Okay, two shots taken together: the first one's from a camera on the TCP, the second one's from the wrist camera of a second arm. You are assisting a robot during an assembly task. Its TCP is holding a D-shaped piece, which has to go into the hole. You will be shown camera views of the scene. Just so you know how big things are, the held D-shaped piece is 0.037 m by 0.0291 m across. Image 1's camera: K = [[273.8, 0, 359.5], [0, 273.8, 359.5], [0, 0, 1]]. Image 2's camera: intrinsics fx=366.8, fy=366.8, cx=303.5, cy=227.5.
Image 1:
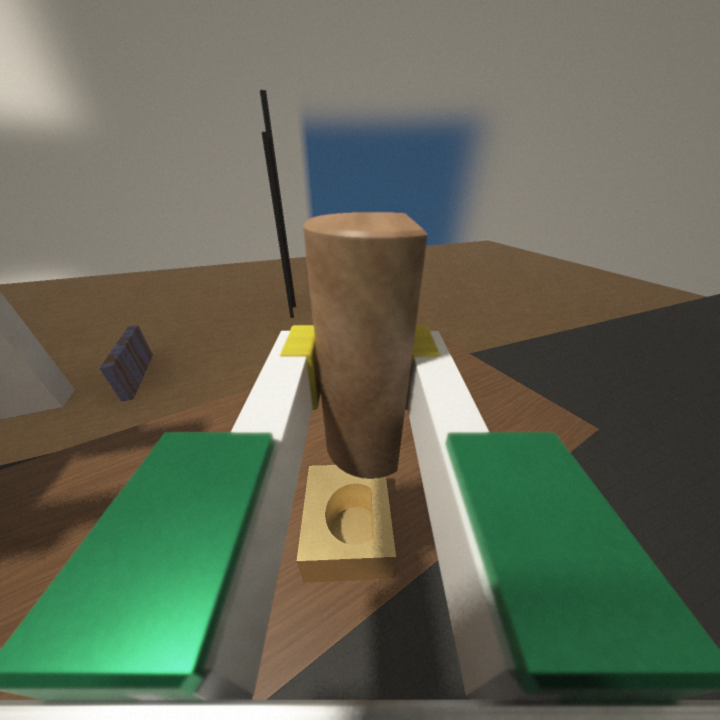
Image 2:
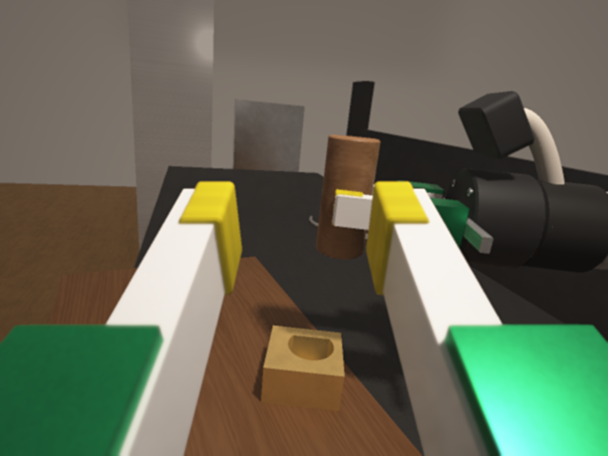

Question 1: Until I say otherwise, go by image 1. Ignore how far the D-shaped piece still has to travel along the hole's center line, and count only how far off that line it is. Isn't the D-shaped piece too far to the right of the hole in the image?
Yes

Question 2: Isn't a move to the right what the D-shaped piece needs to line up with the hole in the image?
No

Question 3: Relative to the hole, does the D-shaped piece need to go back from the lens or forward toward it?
Back from the lens, 13.1 mm.

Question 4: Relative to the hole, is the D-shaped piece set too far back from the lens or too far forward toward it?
Too far forward toward the lens, 13.1 mm.

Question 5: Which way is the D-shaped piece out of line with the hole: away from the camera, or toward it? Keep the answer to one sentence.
It is out of line toward the camera.

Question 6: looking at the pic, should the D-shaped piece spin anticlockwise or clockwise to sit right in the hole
anticlockwise
